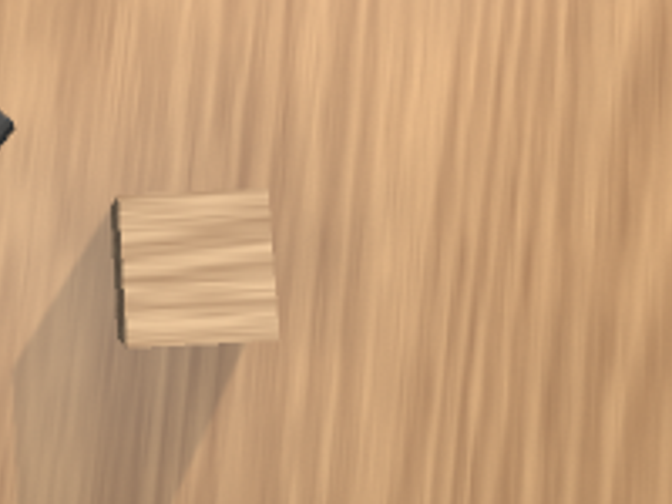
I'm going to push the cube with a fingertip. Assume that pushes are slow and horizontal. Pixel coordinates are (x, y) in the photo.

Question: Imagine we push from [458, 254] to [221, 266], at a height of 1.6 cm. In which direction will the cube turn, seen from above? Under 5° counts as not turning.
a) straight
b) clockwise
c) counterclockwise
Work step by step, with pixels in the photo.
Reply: In the photo, it goes mostly left.
The center of mass is at [188, 268].
The push's line passes through the center of mass.
Pushing left, through the center of mass, slides it with almost no turn.
Answer: a
